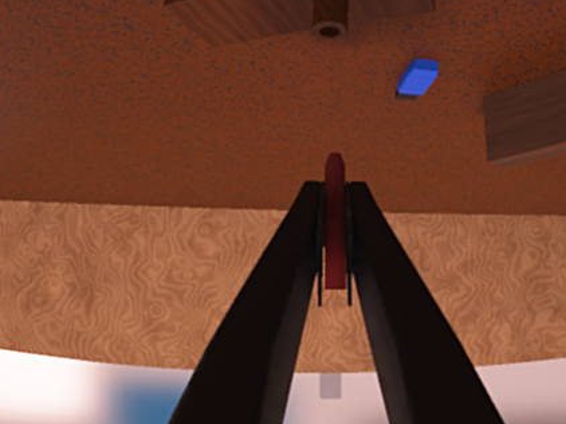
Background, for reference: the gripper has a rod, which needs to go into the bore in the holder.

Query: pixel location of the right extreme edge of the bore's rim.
x=340, y=32
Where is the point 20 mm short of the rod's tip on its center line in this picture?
x=334, y=217
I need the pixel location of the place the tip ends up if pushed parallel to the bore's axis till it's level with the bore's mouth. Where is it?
x=337, y=32
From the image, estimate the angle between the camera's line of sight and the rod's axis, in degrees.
74
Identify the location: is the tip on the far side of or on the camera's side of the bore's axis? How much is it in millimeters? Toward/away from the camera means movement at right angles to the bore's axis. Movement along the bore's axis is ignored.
0 mm
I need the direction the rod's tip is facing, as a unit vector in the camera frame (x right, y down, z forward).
[-0.02, -0.98, 0.21]
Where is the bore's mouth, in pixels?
x=329, y=31
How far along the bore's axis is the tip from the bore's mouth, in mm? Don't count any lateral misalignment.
43 mm
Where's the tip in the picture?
x=335, y=153
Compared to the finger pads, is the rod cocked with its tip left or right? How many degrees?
1° left
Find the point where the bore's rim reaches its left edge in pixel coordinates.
x=318, y=31
